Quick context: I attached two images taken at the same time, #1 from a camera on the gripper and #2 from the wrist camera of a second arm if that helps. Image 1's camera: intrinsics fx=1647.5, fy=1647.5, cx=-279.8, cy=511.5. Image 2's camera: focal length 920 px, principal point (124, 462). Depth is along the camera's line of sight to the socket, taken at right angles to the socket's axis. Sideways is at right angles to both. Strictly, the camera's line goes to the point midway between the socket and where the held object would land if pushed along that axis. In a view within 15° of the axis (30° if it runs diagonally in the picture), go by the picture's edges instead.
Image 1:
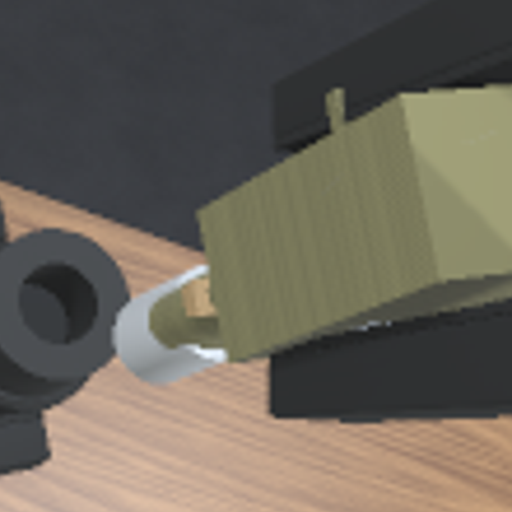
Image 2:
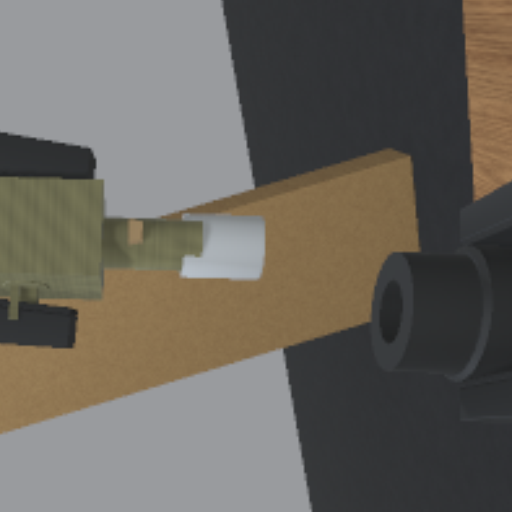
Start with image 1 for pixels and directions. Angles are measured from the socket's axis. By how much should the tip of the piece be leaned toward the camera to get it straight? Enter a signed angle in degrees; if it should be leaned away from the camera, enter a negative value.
-4°
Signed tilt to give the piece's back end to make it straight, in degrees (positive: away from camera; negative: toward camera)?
-4°
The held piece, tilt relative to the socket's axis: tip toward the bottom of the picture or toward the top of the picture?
Up
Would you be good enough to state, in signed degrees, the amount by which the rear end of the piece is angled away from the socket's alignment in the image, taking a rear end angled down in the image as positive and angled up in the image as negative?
+2°
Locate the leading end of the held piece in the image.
(153, 340)
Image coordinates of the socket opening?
(58, 303)
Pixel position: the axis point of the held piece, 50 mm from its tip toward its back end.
(435, 212)
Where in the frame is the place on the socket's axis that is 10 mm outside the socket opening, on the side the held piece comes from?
(88, 283)
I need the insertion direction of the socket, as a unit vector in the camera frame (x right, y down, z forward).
[-0.18, 0.13, 0.97]
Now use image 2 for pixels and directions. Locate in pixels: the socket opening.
(390, 311)
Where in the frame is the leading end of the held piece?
(260, 248)
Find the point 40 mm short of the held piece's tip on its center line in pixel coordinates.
(31, 241)
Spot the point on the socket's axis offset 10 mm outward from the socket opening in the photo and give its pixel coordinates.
(334, 310)
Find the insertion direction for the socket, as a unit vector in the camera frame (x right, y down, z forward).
[1.00, 0.02, 0.07]
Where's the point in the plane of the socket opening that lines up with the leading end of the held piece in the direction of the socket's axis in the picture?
(389, 252)
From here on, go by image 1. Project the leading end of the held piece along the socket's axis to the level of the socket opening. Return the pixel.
(77, 381)
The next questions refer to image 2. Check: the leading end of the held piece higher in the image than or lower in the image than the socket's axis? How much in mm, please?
Higher, 10.2 mm
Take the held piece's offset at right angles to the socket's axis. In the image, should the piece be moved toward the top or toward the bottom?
Bottom
